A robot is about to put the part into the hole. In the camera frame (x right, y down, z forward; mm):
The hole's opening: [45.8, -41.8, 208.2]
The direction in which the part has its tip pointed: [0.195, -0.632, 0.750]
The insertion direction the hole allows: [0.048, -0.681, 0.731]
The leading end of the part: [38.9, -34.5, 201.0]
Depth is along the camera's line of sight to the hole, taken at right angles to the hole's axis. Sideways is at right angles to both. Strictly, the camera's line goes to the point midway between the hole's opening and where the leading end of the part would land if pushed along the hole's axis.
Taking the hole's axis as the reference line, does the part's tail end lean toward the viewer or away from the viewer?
toward
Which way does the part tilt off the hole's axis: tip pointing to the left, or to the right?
right
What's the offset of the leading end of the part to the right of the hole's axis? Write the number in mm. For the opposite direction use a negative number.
-6
